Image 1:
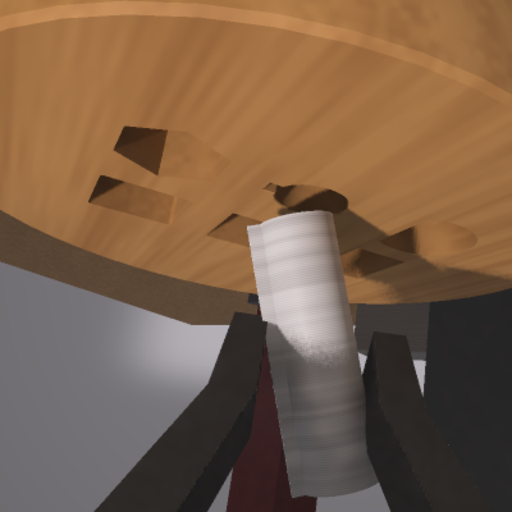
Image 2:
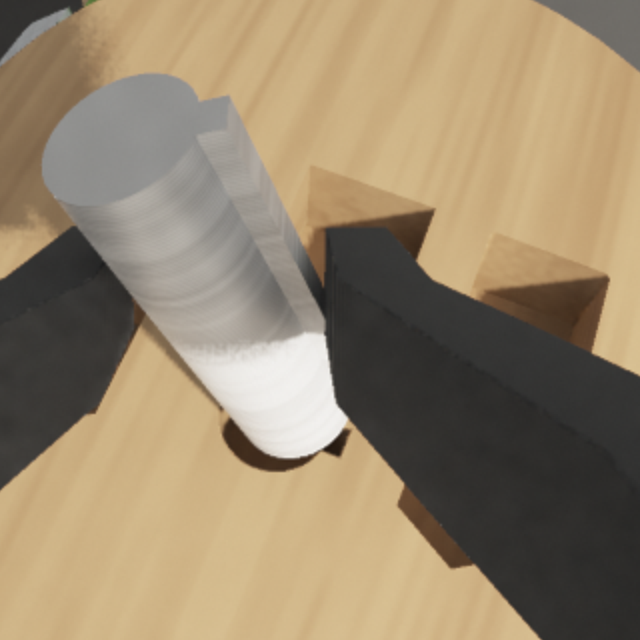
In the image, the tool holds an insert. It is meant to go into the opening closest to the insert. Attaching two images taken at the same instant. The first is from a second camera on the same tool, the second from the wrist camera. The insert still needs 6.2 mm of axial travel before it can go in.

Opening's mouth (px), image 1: (311, 201)
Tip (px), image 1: (296, 220)
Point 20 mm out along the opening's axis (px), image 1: (302, 271)
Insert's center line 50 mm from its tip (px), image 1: (328, 407)
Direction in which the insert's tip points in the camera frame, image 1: [-0.18, -0.98, 0.11]
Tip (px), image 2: (295, 404)
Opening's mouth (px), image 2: (275, 415)
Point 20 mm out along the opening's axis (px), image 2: (275, 377)
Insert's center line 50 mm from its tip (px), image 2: (183, 236)
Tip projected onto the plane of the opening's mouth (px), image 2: (294, 415)
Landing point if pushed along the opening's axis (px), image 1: (299, 199)
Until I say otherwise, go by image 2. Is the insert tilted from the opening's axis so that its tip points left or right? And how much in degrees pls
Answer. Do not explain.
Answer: Right, 18°
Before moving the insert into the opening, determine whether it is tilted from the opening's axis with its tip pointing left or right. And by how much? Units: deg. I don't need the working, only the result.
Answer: Right, 18°
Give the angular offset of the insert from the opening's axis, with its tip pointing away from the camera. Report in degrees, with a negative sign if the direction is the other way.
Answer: -8
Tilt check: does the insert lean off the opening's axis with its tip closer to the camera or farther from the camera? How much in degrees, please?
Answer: Closer, 8°
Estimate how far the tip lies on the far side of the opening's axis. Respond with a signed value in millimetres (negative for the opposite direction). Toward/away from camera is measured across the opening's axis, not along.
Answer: 0
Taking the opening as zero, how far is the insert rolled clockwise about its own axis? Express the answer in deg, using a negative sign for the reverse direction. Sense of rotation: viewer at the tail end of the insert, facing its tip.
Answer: -22
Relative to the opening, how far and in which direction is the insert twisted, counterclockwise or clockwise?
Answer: It's twisted 22° counterclockwise.
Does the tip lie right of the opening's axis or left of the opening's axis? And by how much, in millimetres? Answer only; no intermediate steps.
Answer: Right, 3 mm
